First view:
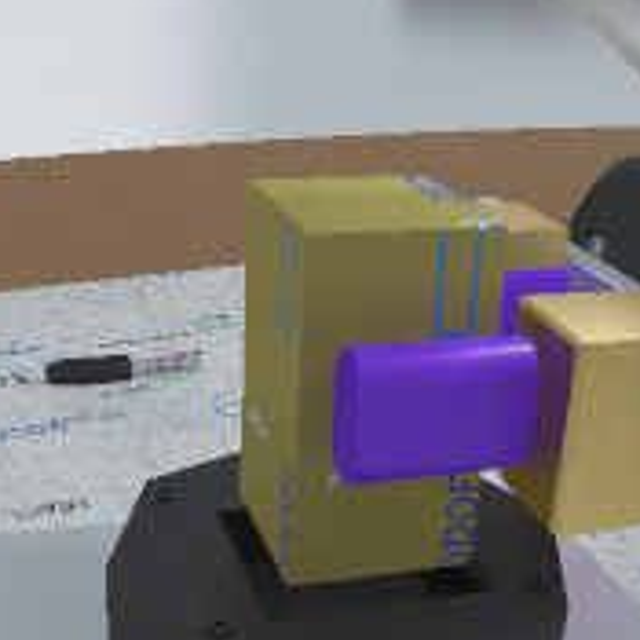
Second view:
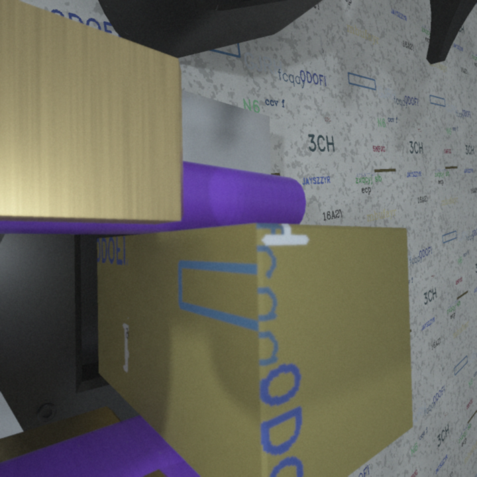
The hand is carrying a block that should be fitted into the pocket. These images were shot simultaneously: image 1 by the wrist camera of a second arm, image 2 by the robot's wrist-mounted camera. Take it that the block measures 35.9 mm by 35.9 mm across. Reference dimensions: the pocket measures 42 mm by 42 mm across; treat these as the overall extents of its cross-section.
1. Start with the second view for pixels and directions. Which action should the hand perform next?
It's lined up and straight, so guide it straight in.
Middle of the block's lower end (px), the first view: [349, 528]
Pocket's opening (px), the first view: [347, 542]
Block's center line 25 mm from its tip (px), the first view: [358, 413]
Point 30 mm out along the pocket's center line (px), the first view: [357, 404]
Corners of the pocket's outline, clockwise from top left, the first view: [219, 502], [407, 483], [486, 584], [273, 613]
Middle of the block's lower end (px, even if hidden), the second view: [159, 297]
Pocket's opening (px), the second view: [155, 297]
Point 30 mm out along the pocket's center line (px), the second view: [208, 311]
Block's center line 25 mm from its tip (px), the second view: [203, 309]
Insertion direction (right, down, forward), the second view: [-0.62, 0.03, 0.79]
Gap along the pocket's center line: 3.2 mm
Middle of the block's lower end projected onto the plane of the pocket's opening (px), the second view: [155, 296]
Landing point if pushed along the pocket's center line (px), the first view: [348, 542]
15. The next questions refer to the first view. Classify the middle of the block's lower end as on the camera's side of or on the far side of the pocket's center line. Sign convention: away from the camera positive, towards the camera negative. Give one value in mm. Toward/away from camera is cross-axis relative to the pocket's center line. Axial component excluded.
-0.2
